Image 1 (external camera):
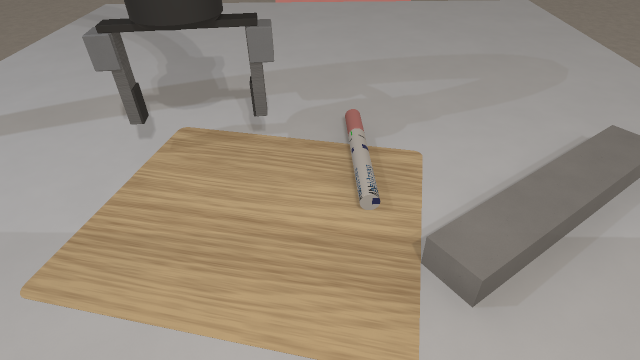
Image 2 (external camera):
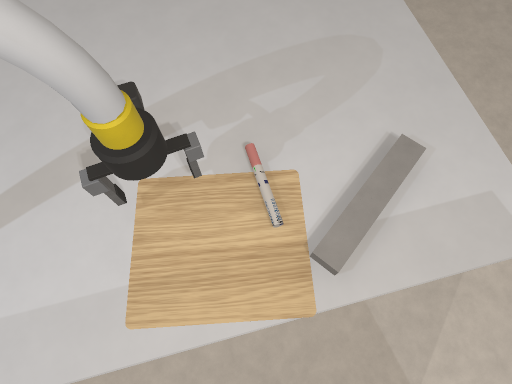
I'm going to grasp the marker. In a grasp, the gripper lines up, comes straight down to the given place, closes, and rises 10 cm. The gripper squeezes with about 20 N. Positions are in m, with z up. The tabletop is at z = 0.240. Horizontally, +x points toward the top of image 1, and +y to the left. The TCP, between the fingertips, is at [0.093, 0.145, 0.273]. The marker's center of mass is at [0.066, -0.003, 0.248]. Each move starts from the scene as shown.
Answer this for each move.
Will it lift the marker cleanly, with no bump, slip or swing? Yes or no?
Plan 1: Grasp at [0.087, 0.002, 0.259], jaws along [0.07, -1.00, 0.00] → No
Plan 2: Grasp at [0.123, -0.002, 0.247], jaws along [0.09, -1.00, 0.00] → Yes
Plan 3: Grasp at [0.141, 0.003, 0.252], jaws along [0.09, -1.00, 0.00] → No
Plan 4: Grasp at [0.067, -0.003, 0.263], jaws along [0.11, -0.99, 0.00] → No
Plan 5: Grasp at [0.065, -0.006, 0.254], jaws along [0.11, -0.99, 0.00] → No
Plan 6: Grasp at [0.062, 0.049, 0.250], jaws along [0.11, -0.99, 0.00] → No
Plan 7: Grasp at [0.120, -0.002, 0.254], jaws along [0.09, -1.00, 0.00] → No
